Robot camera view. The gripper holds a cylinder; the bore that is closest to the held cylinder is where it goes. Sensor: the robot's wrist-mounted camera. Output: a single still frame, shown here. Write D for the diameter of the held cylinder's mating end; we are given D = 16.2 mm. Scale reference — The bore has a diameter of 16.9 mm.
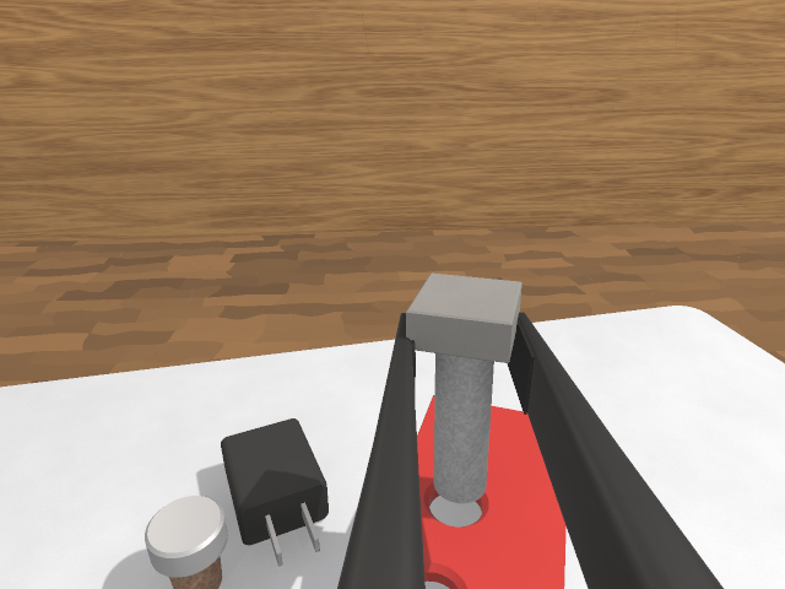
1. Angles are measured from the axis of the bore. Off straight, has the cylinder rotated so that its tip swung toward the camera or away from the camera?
Toward the camera

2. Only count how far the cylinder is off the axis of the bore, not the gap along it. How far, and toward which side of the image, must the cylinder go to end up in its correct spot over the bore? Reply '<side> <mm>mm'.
left 1mm

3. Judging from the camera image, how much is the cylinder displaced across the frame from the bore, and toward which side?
1 mm toward the right
